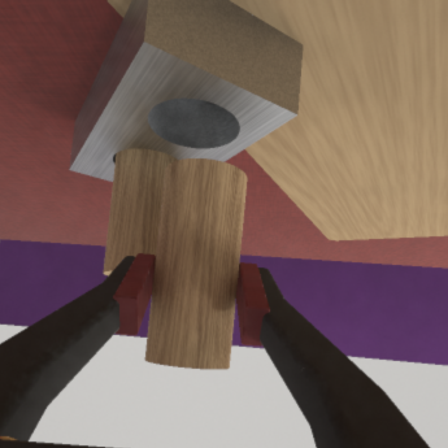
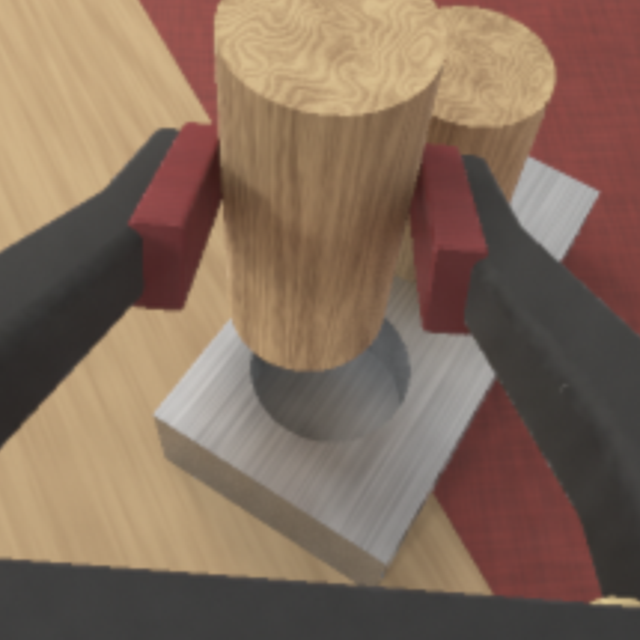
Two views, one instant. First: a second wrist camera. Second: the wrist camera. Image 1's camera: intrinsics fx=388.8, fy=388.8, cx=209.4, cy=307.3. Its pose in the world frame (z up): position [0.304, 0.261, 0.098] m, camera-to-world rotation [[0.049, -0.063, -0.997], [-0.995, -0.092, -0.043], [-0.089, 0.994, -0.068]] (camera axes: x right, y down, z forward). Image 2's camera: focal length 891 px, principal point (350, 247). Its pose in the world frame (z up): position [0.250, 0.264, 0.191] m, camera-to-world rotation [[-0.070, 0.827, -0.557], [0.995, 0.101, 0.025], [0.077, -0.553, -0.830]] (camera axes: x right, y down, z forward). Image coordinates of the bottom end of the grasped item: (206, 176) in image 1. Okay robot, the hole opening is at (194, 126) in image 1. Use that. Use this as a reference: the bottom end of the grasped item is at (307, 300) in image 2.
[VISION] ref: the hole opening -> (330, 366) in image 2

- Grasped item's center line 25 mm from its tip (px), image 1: (199, 242)
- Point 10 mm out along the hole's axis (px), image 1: (191, 153)
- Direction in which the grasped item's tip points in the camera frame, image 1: [0.10, -0.99, 0.06]
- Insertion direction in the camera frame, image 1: [0.09, -0.99, 0.07]
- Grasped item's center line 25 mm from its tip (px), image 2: (314, 226)
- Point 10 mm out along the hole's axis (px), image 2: (333, 343)
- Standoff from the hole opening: 15.5 mm
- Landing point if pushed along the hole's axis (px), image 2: (304, 337)
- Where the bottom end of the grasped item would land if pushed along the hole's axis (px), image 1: (209, 136)

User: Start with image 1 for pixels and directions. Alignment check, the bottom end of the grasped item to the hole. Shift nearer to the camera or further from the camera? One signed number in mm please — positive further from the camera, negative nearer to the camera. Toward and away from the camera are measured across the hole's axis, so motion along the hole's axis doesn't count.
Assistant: -5.9

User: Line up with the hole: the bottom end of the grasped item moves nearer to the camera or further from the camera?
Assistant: Nearer

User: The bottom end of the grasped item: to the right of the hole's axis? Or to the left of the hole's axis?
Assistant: Right

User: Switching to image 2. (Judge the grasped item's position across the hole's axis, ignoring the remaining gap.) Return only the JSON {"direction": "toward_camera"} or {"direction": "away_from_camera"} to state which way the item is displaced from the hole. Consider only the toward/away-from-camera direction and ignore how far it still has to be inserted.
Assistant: {"direction": "away_from_camera"}

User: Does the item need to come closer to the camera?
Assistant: Yes.
